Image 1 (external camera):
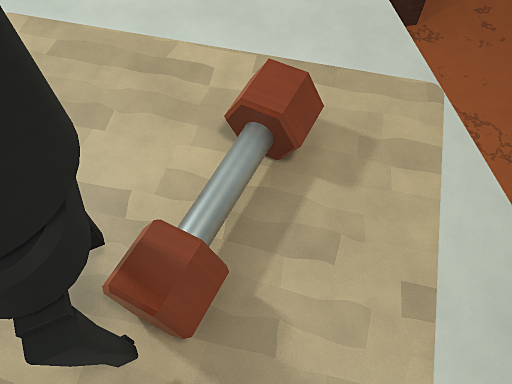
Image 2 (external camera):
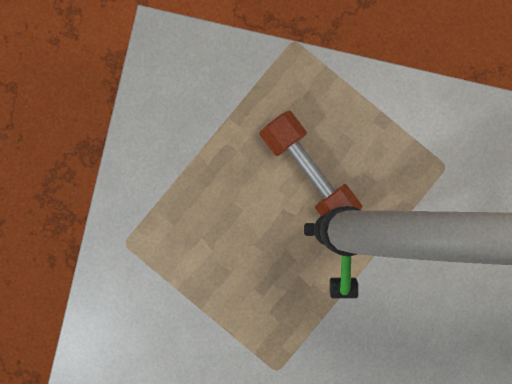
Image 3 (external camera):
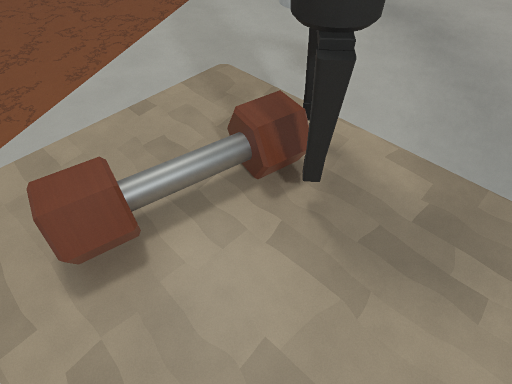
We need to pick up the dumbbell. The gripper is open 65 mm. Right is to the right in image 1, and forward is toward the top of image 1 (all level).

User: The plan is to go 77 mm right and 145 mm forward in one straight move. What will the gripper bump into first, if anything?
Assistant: The dumbbell
